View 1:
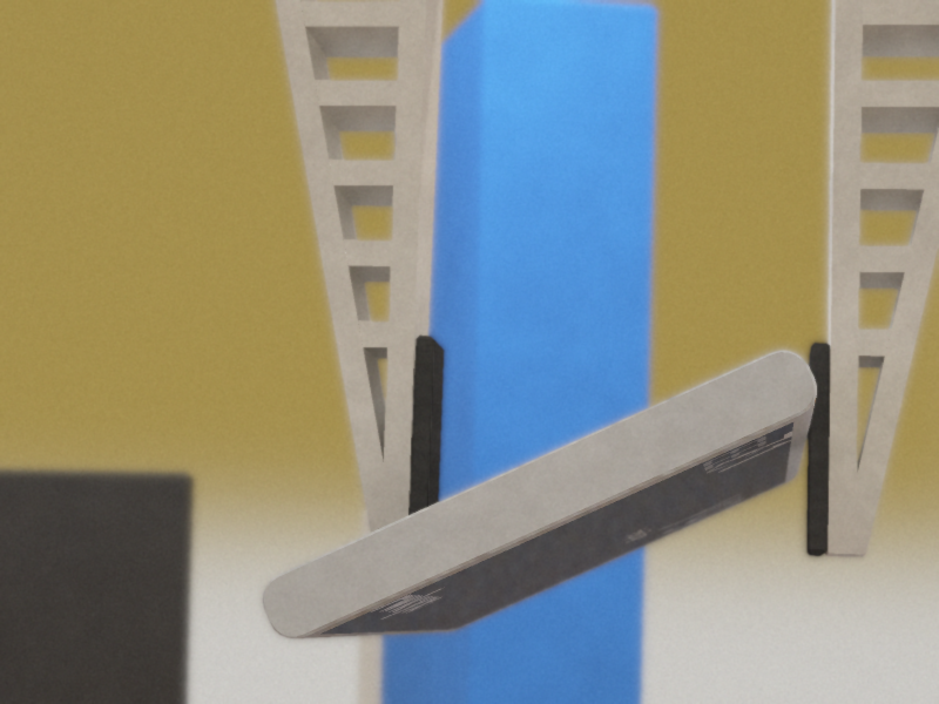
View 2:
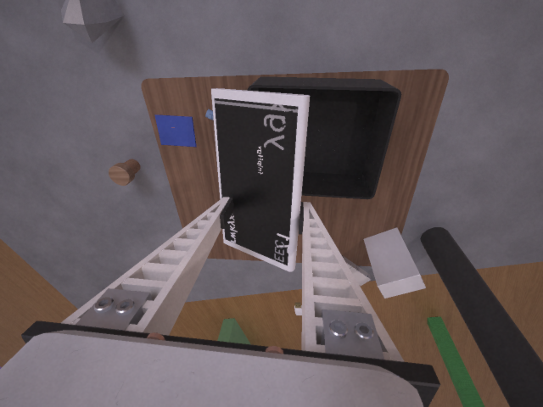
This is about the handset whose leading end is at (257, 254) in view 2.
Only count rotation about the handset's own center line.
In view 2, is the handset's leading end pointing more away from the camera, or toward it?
away

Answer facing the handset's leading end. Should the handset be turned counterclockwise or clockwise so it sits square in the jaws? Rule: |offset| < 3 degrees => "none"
clockwise
